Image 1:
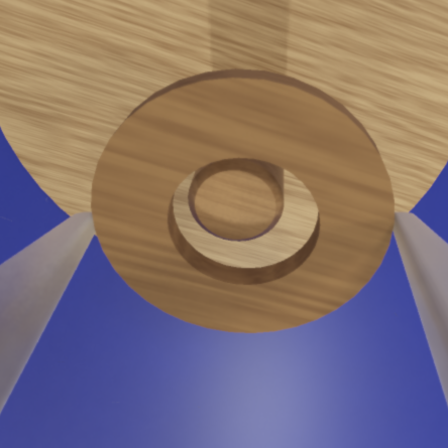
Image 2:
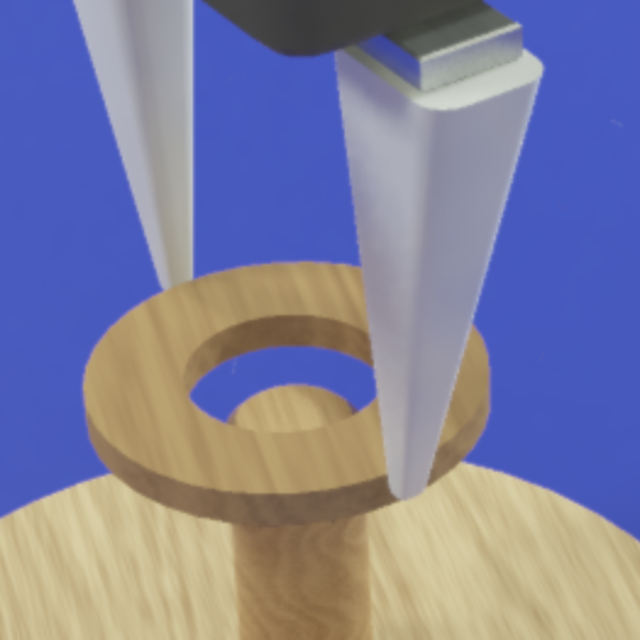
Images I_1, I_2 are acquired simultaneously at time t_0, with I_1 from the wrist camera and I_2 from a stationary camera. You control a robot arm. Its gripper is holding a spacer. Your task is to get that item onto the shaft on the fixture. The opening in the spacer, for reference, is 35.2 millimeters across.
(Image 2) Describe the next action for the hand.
It's lined up and straight, so push it straight on.
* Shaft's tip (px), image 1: (235, 206)
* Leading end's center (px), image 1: (245, 211)
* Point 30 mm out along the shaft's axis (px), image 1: (222, 288)
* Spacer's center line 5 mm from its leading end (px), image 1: (244, 222)
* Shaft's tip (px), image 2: (293, 418)
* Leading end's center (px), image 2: (288, 404)
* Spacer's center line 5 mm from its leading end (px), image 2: (286, 380)
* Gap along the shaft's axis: 1.1 mm
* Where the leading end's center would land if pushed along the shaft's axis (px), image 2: (288, 409)
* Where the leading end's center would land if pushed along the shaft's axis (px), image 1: (246, 208)

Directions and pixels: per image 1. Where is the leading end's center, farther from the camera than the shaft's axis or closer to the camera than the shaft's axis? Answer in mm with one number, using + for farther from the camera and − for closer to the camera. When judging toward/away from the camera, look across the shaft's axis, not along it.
0.2
